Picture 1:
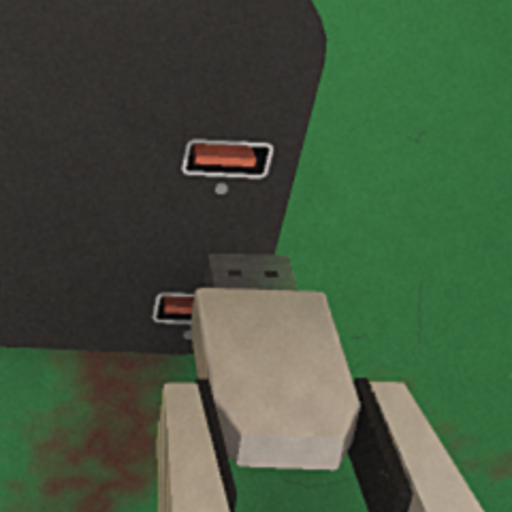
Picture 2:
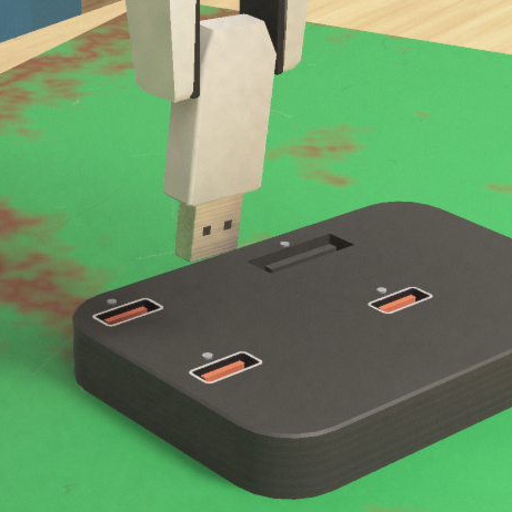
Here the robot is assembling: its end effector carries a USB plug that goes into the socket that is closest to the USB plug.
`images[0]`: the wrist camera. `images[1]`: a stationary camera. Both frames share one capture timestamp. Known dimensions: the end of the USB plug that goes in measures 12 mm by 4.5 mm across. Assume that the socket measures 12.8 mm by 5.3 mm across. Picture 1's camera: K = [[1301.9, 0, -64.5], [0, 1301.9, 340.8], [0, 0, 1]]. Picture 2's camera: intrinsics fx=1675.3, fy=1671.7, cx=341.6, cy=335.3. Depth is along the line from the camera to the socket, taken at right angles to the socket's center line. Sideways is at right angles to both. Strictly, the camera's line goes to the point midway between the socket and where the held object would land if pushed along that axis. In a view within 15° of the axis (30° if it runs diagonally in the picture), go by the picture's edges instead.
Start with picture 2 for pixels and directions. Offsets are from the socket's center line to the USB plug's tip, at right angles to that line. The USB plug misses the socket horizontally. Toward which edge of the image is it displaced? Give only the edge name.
left

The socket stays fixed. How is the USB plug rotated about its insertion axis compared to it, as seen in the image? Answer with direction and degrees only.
counterclockwise 4 degrees

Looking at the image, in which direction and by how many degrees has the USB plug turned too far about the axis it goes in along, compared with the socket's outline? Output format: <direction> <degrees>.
counterclockwise 4

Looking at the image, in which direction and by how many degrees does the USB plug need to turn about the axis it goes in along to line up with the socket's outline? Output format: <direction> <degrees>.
clockwise 4

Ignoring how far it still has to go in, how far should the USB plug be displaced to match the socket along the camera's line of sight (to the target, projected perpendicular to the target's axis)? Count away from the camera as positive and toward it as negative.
-4 mm

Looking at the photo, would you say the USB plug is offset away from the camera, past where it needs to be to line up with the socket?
Yes

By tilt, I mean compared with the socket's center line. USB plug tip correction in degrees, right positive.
5

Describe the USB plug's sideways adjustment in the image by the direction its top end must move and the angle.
Left, 5°
